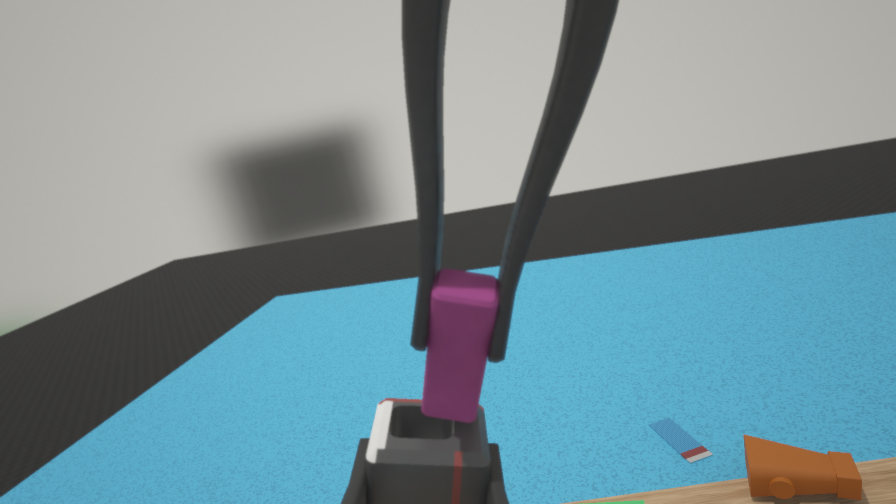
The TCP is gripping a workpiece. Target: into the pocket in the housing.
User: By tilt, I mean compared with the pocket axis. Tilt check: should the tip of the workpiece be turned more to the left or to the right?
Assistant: right

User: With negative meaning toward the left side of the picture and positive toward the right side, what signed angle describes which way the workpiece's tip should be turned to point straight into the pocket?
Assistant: +2°

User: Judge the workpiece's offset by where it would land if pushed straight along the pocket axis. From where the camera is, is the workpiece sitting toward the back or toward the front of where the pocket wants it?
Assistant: back

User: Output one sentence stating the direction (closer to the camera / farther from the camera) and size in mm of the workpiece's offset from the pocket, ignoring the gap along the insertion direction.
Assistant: The workpiece is 5.2 mm farther from the camera.

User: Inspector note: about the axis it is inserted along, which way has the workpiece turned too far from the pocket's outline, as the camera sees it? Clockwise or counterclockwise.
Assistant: clockwise

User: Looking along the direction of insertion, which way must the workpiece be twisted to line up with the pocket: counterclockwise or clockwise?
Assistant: counterclockwise

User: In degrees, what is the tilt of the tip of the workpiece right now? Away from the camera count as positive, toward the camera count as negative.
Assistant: +17°

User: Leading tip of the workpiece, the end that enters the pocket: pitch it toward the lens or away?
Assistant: Toward the lens

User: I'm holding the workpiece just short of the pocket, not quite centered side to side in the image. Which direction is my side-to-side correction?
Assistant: Leftward.

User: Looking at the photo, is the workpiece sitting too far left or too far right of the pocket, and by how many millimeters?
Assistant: Too far right, 7.5 mm

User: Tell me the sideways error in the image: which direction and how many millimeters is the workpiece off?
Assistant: Right, 7.5 mm
